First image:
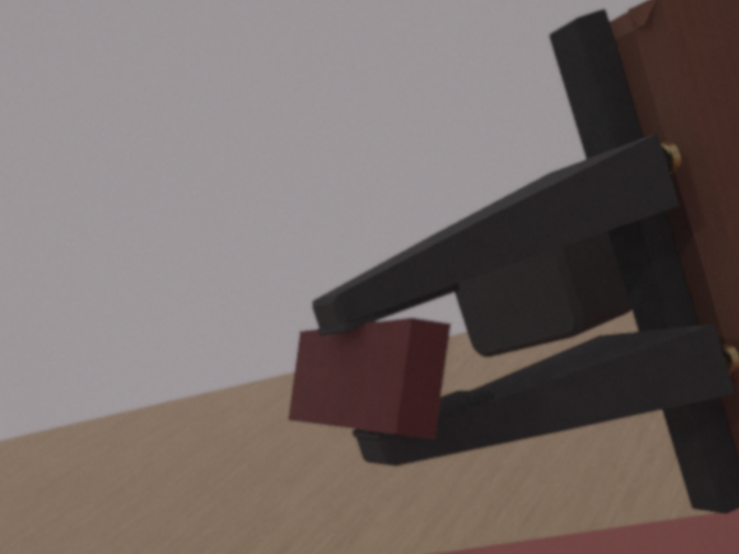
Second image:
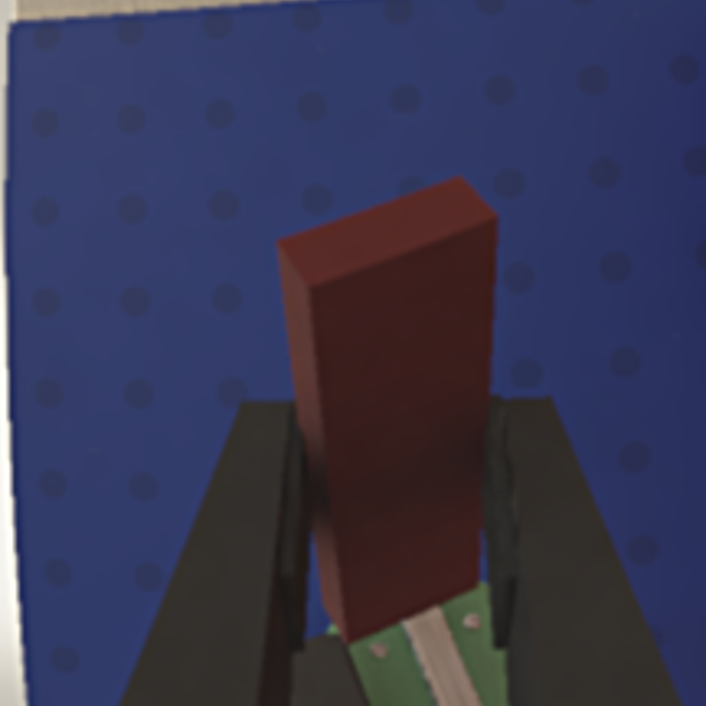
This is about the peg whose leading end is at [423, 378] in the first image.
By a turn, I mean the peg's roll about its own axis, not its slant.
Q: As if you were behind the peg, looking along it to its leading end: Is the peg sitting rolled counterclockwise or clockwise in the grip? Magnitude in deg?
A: counterclockwise, 27°
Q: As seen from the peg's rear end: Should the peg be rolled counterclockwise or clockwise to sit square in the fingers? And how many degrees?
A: clockwise, 27°
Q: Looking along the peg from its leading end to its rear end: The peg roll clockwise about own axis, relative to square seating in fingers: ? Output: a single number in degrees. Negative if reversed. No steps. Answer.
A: 27
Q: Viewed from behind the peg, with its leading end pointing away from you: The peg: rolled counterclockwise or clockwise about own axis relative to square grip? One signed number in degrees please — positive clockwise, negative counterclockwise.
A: -27
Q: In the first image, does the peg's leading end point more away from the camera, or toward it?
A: toward
